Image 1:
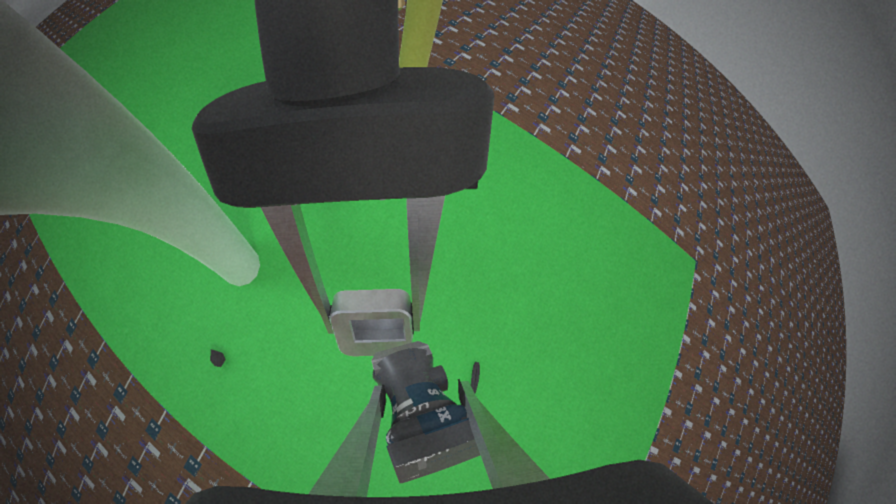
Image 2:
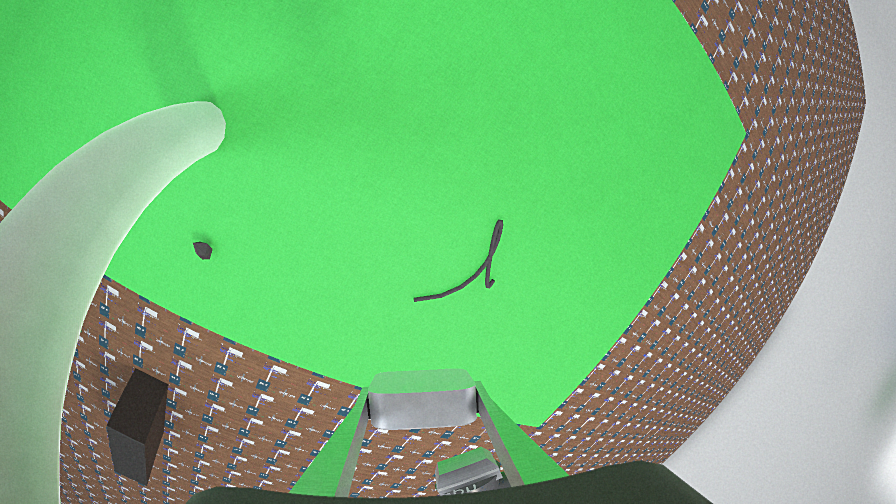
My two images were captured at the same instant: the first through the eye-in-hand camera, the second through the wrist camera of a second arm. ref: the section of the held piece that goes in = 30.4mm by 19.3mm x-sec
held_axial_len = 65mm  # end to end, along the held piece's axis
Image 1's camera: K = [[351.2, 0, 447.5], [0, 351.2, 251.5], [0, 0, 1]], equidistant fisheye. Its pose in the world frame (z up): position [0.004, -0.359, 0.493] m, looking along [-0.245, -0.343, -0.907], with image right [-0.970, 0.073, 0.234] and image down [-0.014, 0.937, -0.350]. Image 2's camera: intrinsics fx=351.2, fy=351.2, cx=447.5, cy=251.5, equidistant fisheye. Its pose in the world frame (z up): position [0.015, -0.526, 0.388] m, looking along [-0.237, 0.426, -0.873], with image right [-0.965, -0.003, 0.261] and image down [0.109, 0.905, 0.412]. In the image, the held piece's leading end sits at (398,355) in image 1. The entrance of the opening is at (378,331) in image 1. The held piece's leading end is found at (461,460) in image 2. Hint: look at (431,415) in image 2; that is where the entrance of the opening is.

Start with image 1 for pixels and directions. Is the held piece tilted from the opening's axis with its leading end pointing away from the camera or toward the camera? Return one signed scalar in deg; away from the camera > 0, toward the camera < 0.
4

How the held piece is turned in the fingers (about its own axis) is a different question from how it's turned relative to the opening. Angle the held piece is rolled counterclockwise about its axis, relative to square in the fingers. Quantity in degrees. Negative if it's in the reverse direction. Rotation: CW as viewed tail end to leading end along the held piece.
0

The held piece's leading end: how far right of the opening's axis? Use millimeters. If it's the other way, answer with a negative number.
12

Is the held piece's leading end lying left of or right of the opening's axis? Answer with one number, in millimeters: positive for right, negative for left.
12

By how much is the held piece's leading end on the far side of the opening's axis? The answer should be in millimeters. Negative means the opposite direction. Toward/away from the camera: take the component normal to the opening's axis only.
-8

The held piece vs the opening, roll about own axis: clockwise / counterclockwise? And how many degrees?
0 degrees

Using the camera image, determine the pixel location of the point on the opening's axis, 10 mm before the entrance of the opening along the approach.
(377,344)

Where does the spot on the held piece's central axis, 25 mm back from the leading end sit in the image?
(413,391)

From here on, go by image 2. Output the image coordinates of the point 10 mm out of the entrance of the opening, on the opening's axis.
(432,433)

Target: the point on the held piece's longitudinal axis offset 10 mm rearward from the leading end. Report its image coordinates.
(467,476)

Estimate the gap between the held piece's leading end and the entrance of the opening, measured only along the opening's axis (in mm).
23

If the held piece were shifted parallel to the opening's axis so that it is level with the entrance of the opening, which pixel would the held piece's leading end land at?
(459,418)

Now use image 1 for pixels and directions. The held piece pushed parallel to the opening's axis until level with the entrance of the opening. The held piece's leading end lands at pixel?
(397,323)

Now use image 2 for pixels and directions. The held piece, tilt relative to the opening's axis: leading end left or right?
Left

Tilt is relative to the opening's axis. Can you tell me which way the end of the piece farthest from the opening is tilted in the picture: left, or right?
Right

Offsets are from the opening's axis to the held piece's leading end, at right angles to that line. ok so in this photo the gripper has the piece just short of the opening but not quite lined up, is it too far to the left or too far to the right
too far to the right

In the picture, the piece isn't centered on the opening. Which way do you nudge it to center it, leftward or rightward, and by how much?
Leftward, 13 mm
